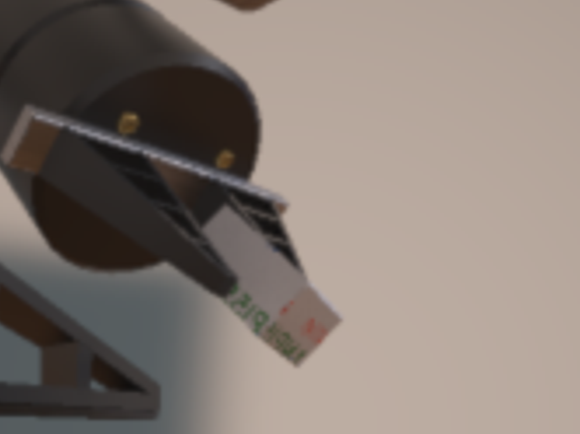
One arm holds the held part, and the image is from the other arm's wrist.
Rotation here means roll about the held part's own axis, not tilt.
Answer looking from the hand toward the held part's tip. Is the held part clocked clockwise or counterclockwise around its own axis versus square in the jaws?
Counterclockwise
